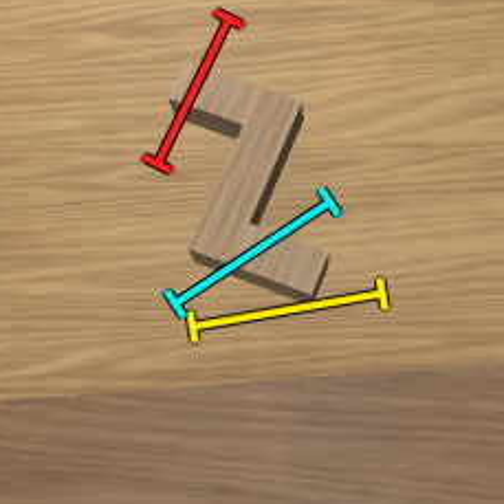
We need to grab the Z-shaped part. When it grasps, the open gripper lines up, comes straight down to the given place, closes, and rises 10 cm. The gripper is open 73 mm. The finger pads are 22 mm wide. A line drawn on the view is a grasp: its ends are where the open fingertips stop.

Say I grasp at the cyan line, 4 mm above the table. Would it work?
Yes
